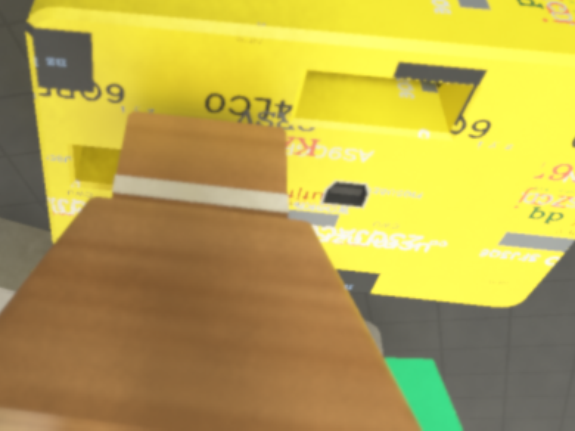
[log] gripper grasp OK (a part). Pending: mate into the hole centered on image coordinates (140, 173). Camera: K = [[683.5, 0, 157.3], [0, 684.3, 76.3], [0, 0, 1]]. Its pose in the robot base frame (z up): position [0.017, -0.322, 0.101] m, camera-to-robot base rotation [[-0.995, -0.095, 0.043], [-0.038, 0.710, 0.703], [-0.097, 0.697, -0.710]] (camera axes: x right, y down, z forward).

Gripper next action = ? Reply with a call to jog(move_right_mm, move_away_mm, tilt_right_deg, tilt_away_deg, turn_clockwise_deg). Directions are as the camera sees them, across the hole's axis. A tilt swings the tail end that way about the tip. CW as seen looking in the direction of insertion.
jog(-11.7, 17.8, 1, -1, 0)
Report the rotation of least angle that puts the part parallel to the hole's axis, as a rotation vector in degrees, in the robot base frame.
[1, -1, 0]
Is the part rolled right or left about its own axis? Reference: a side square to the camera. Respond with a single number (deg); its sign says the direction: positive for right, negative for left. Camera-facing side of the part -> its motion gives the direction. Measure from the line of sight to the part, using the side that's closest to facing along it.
1
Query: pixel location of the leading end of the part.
(204, 139)
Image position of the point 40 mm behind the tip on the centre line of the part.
(185, 353)
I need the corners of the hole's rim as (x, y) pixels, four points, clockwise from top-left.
(71, 146), (212, 161), (206, 197), (74, 184)
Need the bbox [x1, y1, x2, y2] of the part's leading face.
[132, 111, 282, 167]
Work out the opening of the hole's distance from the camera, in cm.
14.4 cm
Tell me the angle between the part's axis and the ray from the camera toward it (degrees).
50 degrees
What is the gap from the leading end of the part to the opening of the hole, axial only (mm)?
4 mm
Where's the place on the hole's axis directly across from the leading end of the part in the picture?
(138, 189)
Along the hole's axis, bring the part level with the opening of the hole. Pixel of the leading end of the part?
(205, 122)
